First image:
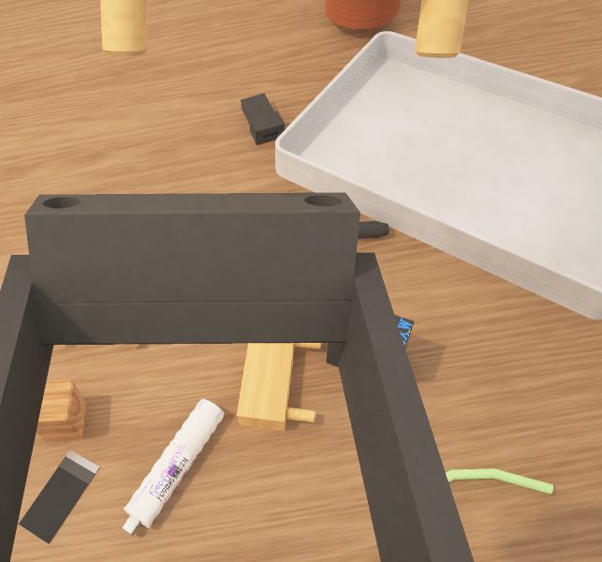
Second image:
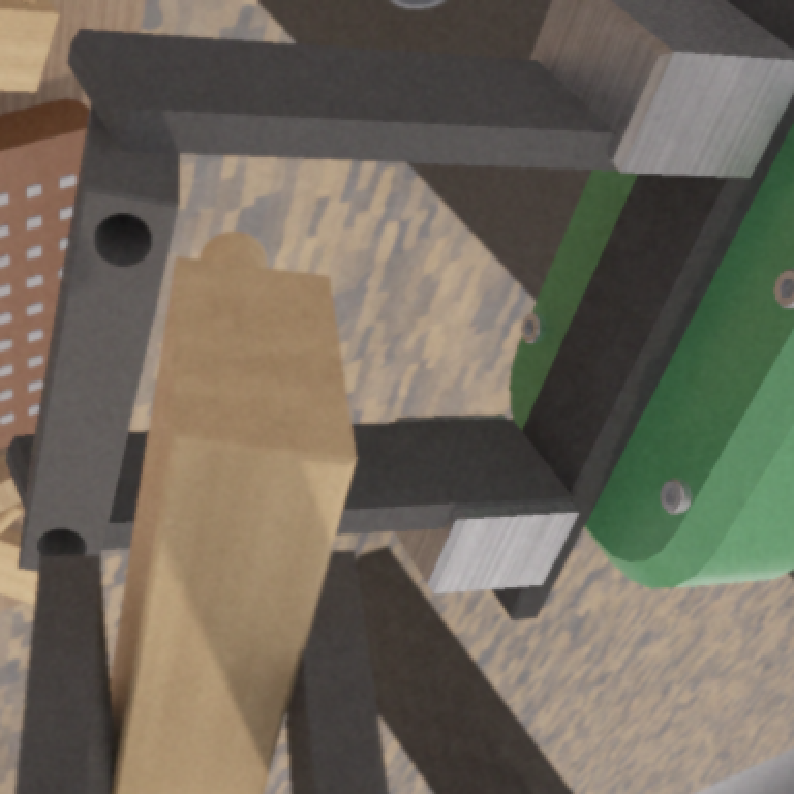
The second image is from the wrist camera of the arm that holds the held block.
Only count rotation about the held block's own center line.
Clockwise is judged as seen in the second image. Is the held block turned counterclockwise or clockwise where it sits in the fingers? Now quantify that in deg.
Clockwise, 9°
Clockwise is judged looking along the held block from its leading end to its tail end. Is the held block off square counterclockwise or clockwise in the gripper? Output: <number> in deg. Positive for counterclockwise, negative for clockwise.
9
